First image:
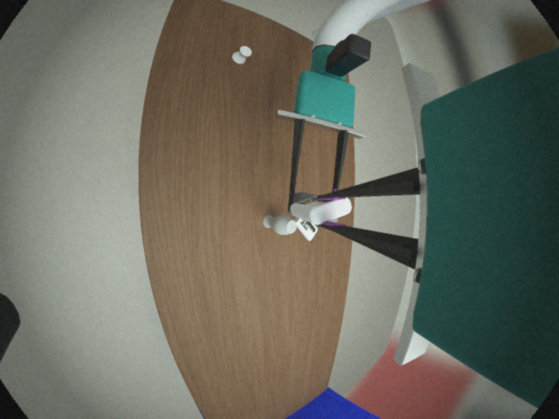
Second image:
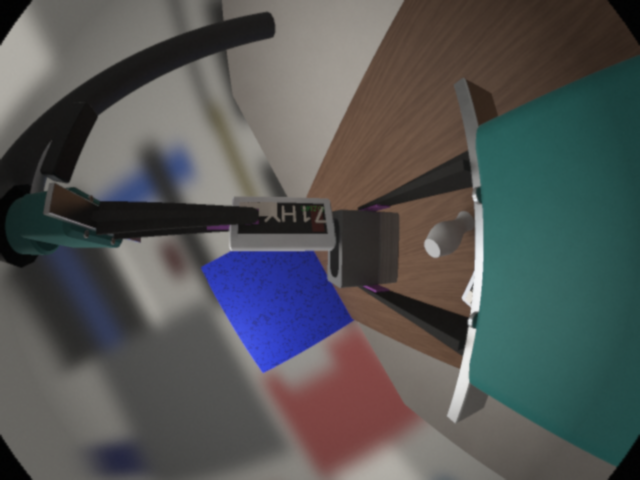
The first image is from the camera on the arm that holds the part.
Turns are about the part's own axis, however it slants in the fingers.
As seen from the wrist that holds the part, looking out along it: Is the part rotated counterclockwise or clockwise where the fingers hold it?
counterclockwise
